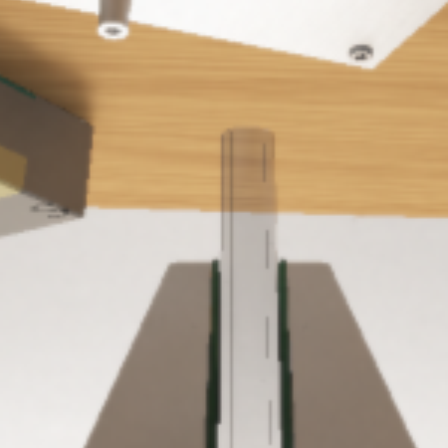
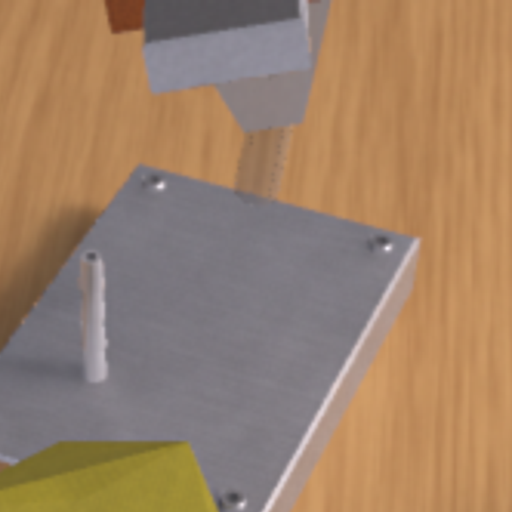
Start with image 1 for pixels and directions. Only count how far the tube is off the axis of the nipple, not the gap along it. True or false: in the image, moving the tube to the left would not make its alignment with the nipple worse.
True

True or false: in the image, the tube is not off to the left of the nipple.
True

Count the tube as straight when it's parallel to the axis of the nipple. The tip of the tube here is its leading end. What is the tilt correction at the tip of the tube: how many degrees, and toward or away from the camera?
7° away from the camera

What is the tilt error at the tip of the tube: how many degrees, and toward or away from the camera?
7° toward the camera

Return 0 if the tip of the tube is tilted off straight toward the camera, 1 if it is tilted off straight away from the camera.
0

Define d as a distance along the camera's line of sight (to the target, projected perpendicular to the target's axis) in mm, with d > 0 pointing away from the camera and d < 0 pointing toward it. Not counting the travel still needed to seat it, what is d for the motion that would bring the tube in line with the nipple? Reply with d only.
-24
